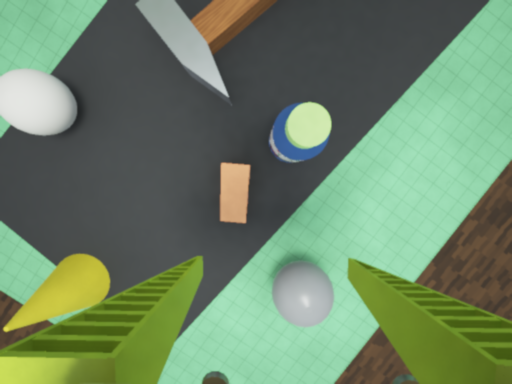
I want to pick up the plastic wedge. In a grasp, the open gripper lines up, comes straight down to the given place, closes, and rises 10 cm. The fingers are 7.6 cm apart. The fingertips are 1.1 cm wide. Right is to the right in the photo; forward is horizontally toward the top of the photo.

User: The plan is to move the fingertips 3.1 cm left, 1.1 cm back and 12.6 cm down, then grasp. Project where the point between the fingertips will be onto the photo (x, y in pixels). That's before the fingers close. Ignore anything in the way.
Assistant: (236, 228)

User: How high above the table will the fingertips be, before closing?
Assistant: 0.7 cm

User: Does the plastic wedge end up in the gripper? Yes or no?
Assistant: No
